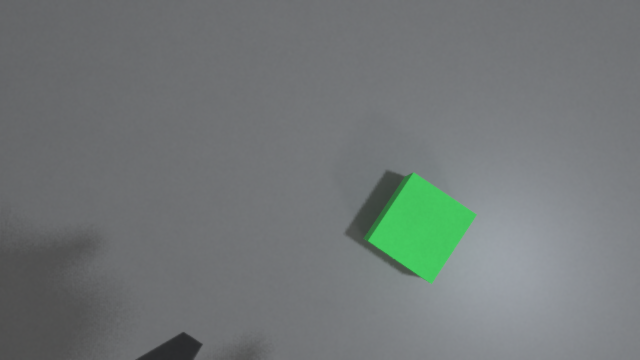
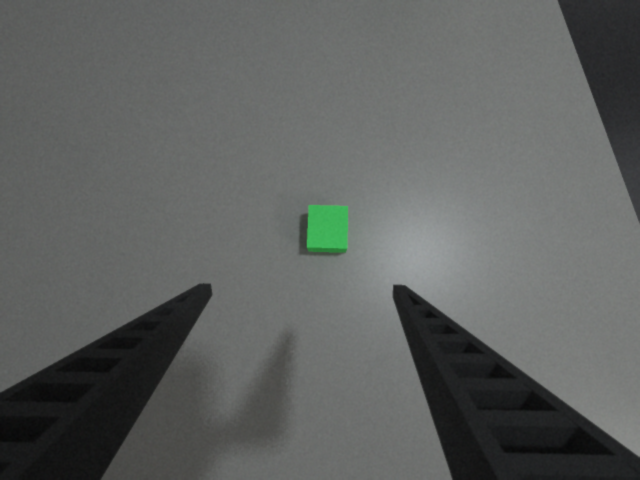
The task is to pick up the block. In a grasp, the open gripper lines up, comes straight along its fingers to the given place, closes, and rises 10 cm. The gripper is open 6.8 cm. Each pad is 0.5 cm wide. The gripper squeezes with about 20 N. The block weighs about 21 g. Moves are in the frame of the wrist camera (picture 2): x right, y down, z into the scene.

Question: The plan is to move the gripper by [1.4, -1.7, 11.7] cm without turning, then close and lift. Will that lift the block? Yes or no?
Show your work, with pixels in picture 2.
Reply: Open fingertips: [284, 242] and [374, 242]
Their height above the table: 2.5 cm
Way in: clear.
Between the pads: nothing. They close 0.3 cm short of it.
Answer: No

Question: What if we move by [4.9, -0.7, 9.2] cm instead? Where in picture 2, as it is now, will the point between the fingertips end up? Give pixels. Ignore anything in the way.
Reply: [382, 257]

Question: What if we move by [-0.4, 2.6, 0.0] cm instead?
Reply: [289, 360]

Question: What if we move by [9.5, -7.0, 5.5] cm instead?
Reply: [477, 148]

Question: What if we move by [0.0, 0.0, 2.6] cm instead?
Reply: [304, 280]
